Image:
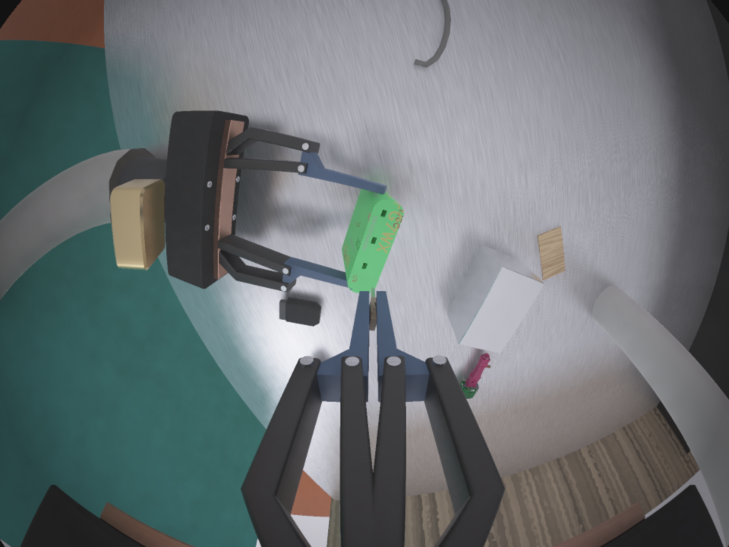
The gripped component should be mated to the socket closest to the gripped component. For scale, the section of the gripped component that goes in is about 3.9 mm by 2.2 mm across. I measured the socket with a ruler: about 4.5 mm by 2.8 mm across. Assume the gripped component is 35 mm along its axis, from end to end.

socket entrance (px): (364, 266)
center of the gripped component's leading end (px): (372, 290)
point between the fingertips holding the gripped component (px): (372, 302)
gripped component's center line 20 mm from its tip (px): (372, 308)
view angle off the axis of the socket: 28 degrees
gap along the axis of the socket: 25.2 mm
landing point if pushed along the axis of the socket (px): (366, 270)
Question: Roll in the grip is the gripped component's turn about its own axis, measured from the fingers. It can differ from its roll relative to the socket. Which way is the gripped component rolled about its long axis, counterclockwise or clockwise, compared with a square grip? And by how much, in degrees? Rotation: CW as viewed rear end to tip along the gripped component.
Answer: Unclear from this view: somewhere between 18 degrees clockwise and 26 degrees counterclockwise. A closer look or another angle would help.
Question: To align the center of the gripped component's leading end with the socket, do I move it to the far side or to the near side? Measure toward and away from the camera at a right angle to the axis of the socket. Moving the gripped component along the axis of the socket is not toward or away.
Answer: near side
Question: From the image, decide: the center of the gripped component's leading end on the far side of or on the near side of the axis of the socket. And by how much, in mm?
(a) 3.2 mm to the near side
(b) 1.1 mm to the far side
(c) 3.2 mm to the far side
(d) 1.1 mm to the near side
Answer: c
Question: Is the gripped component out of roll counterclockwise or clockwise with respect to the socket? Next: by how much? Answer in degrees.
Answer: Unclear from this view: somewhere between 0 degrees and 43 degrees counterclockwise. A closer look or another angle would help.
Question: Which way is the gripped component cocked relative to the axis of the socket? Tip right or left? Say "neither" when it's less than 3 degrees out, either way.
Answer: right
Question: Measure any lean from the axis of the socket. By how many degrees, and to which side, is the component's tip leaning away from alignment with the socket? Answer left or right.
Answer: 8 degrees, right
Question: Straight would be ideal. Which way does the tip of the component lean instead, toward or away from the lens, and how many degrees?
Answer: Away from the lens, 7°
